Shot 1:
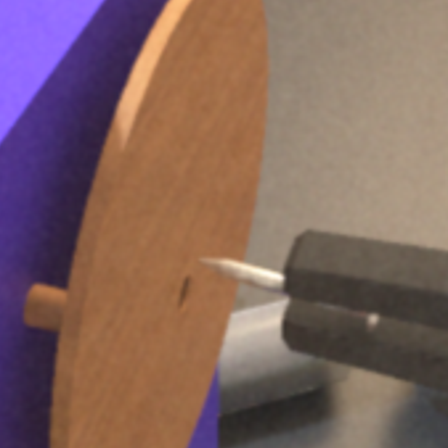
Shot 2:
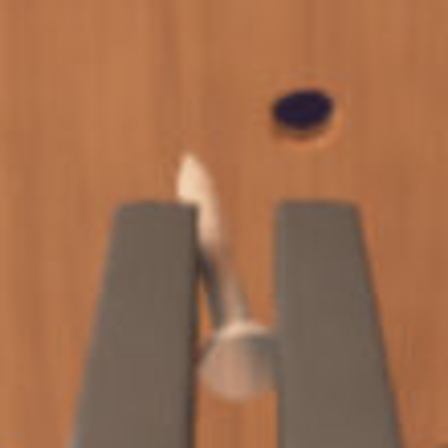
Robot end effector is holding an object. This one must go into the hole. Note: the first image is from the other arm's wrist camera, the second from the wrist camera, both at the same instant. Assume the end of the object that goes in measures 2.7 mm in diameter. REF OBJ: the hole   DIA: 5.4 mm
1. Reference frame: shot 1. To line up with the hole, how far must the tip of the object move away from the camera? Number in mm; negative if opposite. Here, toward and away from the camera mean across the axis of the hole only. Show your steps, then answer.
Shot 1: leading end at [199, 261], hole at [185, 294]
Shot 2: leading end at [188, 155], hole at [304, 119]
Let g be the gap along the axis, d the offset away from shot 1's camera, and s the offset downward in shot 1
s ≈ -5.3 mm
In shot 1 it looks 0.9 mm out along the axis: 0.97 g + 0.23 d = 0.9
In shot 2 it looks -9.4 mm across the axis (right is positive): 0.8 d + 0.6 s = -9.4
Solving: g = 2.8 mm, d = -7.8 mm
So: 7.8

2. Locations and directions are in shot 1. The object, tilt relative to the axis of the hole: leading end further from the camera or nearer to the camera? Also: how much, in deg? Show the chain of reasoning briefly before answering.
If it were straight, the object would be seen about 77° from end-on
It's seen about 85° from end-on
Its back end leans 85 - 77 = 8° further from the camera, so its leading end points nearer to the camera
So: nearer, 8°
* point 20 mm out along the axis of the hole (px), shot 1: [312, 323]
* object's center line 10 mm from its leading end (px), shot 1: [265, 280]
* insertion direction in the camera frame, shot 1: [-0.96, -0.20, 0.21]
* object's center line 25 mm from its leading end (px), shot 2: [239, 349]
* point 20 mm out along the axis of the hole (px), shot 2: [321, 275]
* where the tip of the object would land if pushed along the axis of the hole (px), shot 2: [188, 135]
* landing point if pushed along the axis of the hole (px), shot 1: [181, 257]
